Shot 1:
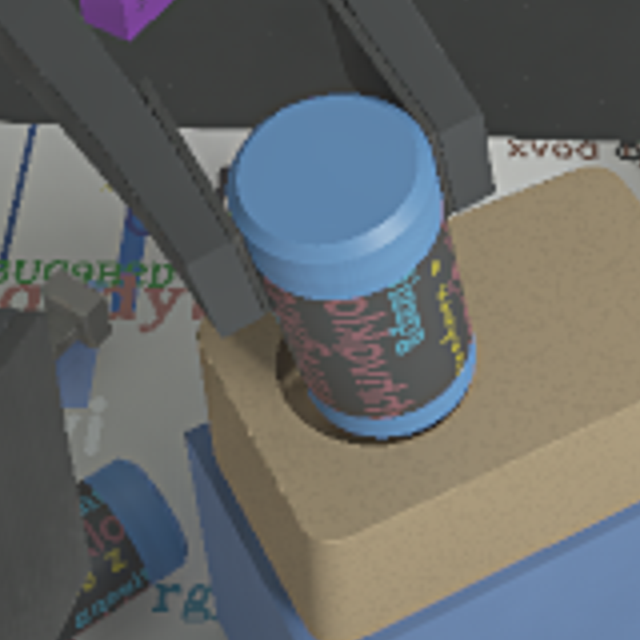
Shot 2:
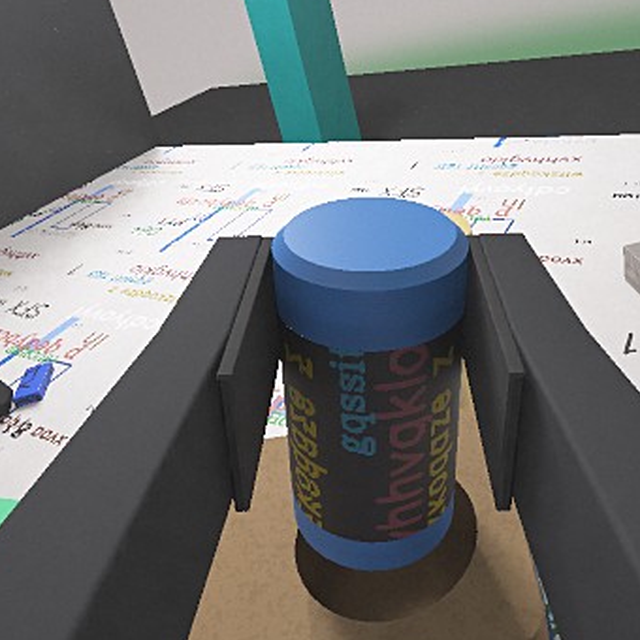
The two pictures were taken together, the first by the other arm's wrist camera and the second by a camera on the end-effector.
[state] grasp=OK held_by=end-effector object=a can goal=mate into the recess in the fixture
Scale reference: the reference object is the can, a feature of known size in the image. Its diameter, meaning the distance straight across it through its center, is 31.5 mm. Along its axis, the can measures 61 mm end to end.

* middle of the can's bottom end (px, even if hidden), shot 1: [391, 364]
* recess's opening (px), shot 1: [374, 362]
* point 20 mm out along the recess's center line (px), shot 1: [374, 296]
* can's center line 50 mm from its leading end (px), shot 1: [341, 210]
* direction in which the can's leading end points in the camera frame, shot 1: [0.06, 0.53, 0.85]
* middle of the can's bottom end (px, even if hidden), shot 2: [373, 506]
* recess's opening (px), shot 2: [384, 530]
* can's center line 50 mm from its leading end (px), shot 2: [370, 289]
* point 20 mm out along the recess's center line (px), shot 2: [363, 455]
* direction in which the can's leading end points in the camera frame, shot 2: [0.02, 0.91, 0.42]
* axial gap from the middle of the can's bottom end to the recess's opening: 2.8 mm
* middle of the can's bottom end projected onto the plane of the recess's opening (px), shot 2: [376, 515]
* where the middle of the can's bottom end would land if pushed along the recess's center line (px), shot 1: [391, 373]
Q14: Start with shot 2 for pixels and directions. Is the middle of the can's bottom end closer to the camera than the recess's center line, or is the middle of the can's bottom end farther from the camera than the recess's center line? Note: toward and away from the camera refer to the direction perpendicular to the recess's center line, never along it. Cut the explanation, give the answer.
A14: farther
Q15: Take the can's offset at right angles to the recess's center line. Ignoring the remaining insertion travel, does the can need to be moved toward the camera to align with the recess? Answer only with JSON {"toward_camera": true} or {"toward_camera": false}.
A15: {"toward_camera": true}
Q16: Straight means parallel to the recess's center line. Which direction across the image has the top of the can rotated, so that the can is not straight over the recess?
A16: Right
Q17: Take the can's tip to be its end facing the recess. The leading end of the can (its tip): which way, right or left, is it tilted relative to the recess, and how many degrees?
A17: Left, 11.0°
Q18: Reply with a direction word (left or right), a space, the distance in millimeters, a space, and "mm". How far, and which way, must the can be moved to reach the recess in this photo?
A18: right 0.8 mm
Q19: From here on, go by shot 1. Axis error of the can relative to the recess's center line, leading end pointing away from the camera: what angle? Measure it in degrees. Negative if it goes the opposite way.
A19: 5.9
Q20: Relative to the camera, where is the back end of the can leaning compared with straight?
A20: Toward the camera
